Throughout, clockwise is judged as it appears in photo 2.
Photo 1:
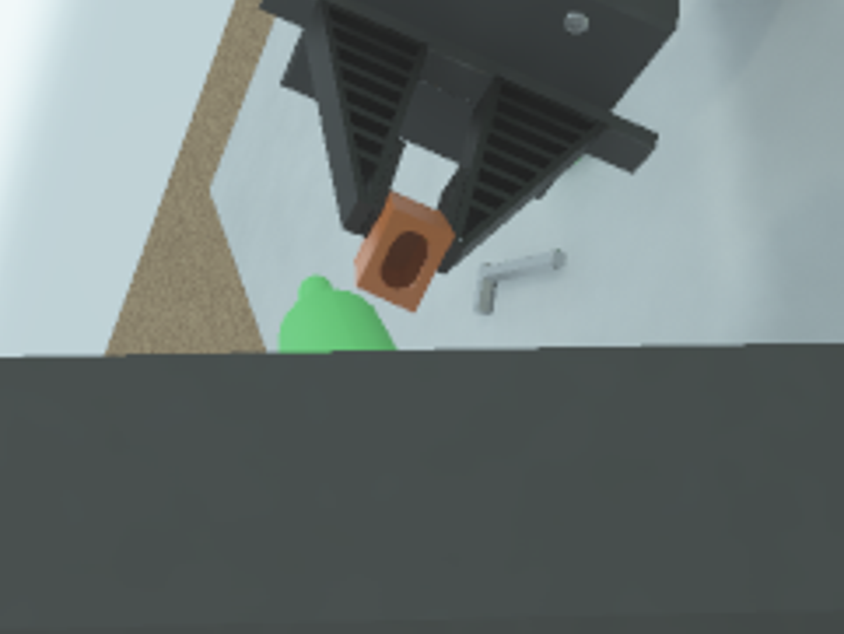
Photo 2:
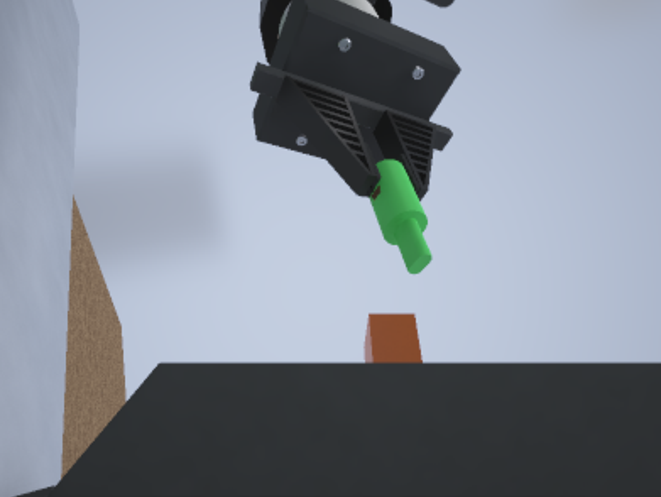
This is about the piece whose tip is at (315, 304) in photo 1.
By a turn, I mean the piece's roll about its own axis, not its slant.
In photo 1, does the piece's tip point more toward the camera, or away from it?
Away

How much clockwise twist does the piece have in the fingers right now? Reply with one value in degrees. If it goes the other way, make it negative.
3
